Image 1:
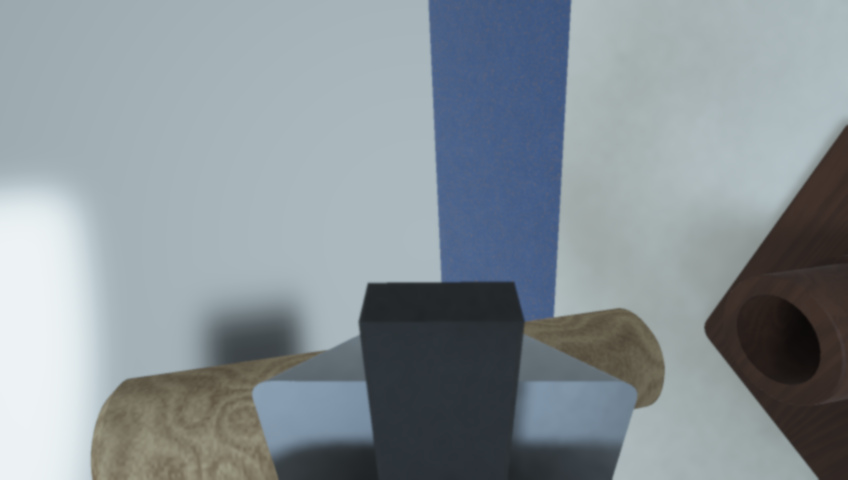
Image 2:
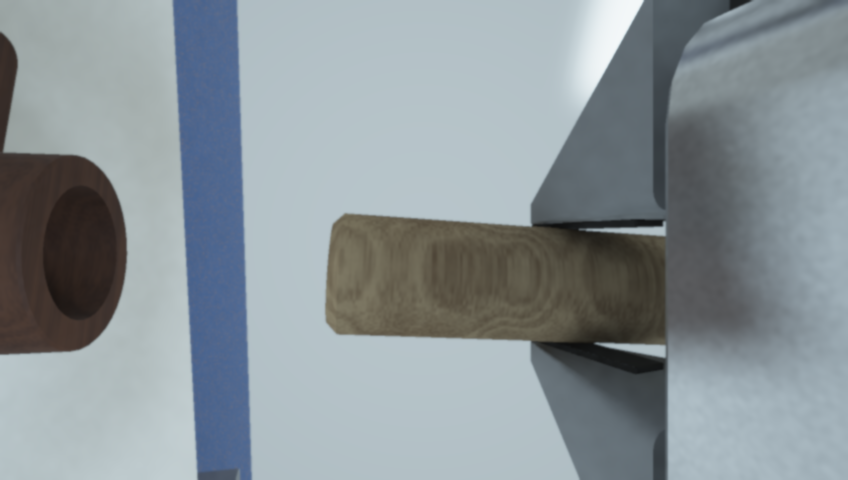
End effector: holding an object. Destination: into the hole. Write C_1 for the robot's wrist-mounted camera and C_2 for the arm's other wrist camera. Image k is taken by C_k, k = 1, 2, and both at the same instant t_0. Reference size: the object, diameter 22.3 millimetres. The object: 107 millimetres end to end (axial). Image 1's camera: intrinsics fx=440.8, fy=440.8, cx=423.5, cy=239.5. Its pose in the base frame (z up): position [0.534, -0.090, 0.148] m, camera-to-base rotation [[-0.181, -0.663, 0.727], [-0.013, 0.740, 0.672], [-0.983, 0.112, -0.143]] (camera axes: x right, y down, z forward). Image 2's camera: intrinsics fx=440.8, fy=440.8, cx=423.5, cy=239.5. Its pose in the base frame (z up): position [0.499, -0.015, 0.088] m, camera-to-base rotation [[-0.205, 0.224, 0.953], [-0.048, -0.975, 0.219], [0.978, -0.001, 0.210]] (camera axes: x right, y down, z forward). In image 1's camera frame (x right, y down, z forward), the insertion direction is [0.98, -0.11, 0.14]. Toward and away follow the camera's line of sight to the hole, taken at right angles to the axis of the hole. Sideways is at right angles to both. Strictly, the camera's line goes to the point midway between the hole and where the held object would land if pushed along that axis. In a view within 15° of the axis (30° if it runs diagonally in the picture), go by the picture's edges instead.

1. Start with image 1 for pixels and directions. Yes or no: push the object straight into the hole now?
No. Swing the object's back end 5 deg away from the camera, pivoting on its leading end. Move the object 1.5 mm down in the image and 3.9 mm away from the camera. Then guide it straight in.
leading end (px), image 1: (634, 355)
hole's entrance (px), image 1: (774, 338)
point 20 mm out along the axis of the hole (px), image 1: (703, 350)
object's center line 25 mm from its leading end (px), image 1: (537, 372)
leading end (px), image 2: (330, 272)
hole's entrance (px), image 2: (85, 252)
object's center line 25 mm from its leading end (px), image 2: (462, 279)
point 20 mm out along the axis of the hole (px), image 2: (213, 251)
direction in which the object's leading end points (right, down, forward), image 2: [-0.99, -0.06, -0.14]
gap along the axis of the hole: 40.4 mm
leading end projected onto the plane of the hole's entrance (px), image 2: (80, 276)
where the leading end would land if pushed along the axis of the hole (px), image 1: (785, 330)
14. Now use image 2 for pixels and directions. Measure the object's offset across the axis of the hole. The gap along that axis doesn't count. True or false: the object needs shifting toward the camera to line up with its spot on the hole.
False
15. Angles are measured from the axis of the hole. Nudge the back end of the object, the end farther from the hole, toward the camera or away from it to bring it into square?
Away from it
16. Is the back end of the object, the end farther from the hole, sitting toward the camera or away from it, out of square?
Toward the camera
